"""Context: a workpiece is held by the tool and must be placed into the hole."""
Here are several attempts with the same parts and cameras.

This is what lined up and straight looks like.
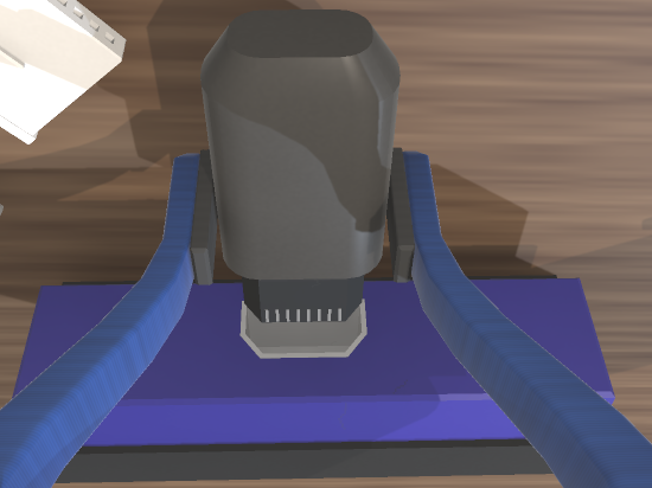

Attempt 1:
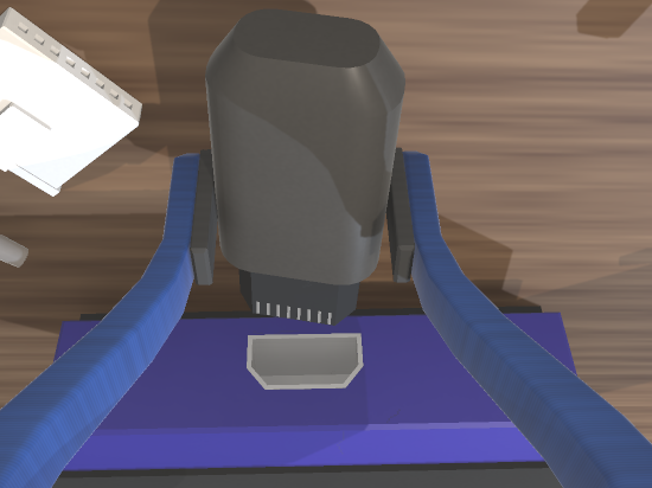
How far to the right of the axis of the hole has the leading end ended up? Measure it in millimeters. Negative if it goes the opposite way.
-0.9

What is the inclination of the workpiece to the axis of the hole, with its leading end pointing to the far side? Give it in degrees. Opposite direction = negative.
1

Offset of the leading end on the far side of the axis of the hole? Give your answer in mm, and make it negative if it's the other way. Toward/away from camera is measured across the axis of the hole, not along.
-1.8

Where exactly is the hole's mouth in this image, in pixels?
[304, 360]

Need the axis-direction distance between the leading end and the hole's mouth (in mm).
24.4 mm

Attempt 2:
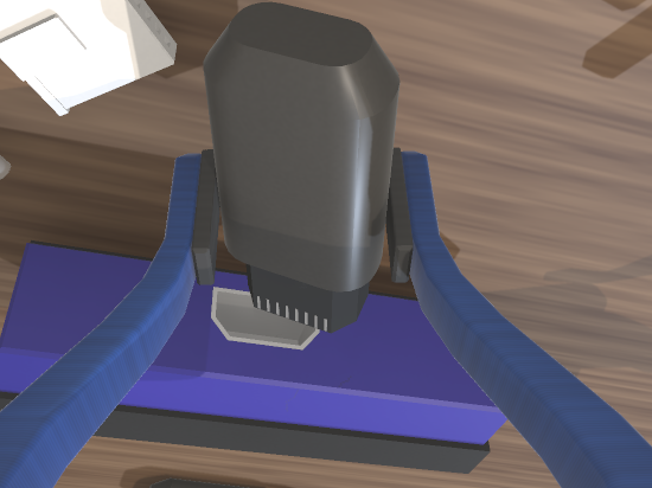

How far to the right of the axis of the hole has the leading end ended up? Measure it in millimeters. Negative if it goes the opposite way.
5.1

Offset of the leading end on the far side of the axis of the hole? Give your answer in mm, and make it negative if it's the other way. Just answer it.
-12.0

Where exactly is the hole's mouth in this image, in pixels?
[266, 319]

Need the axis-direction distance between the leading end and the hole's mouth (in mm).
26.6 mm

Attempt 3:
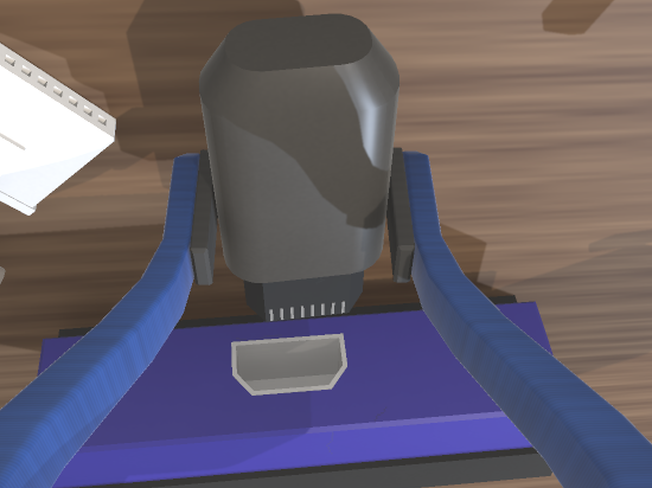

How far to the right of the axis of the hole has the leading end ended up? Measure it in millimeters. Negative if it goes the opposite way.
3.1

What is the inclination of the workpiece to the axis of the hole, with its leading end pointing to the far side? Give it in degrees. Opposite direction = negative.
2

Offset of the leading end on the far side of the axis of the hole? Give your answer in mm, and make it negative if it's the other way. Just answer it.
-1.3

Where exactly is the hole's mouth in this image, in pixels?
[289, 364]

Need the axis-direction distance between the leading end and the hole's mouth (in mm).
26.0 mm

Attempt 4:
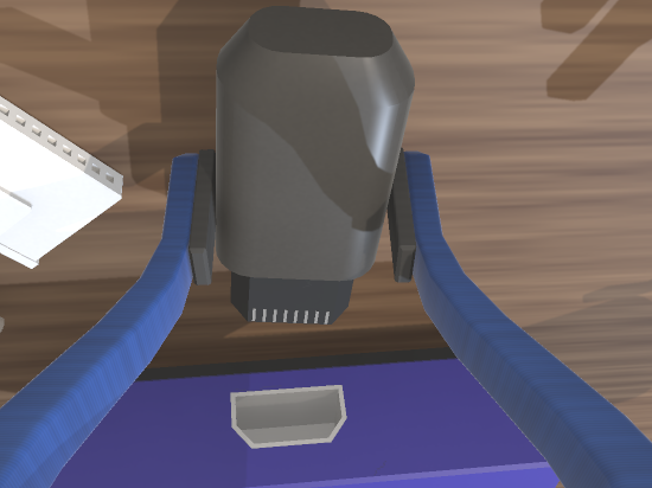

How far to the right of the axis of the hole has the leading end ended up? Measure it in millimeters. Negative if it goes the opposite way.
-0.3

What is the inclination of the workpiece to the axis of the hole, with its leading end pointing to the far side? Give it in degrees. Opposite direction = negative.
-1

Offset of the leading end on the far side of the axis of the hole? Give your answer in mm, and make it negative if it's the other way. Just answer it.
4.3

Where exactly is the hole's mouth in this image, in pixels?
[289, 416]

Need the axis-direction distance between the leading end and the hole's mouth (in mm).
34.0 mm

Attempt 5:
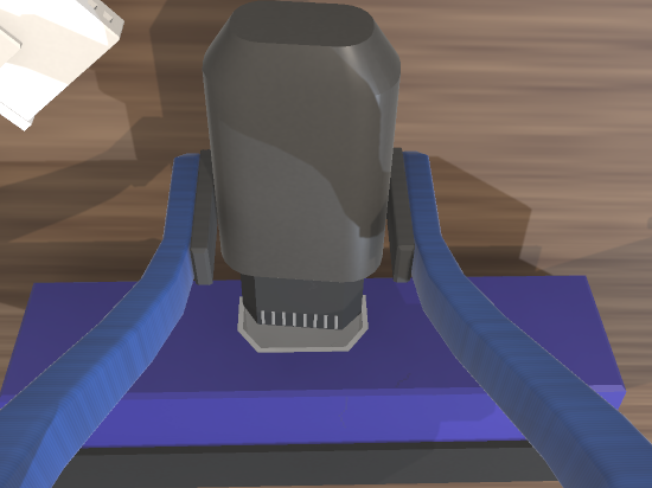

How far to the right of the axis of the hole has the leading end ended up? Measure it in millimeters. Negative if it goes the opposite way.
-0.1

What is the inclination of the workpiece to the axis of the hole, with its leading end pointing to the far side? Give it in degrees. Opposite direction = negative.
1

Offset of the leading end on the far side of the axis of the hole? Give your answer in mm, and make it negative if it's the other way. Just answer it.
-0.1

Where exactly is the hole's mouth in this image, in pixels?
[302, 323]

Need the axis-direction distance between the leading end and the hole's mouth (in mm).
5.2 mm

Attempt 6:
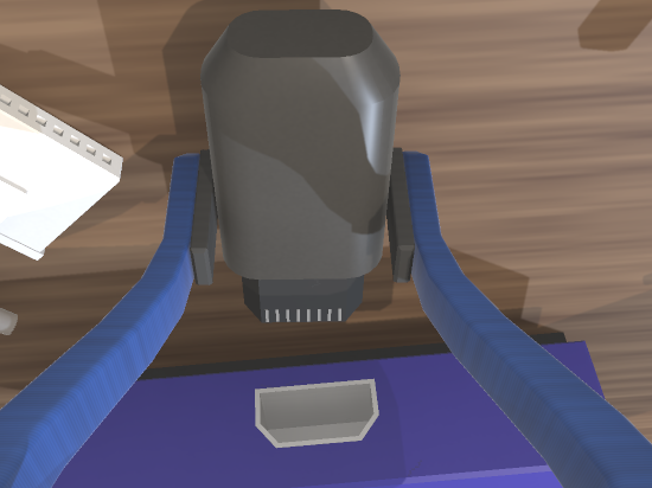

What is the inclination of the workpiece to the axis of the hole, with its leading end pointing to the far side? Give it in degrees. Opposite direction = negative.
1

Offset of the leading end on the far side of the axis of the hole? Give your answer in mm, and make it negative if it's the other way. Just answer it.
9.8

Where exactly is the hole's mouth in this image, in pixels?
[316, 413]

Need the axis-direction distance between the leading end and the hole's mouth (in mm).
22.9 mm

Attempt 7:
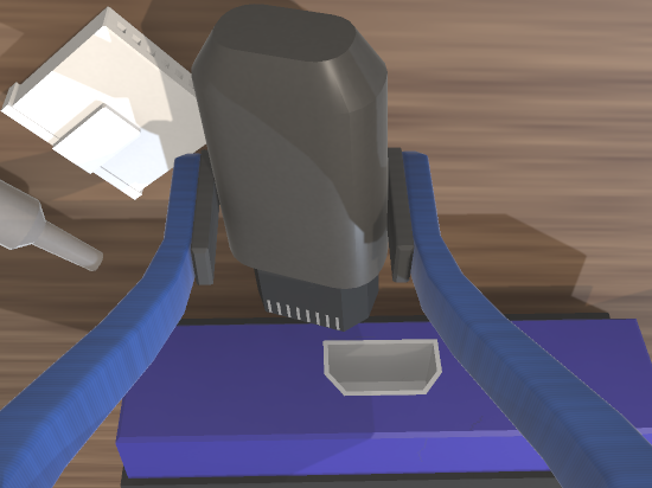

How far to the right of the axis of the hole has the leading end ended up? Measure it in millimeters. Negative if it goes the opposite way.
-13.6

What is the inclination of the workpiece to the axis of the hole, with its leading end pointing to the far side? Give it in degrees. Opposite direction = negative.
0

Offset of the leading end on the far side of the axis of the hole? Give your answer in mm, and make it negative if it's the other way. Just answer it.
-2.2

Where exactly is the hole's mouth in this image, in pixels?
[382, 366]

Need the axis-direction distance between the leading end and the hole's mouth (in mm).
23.6 mm
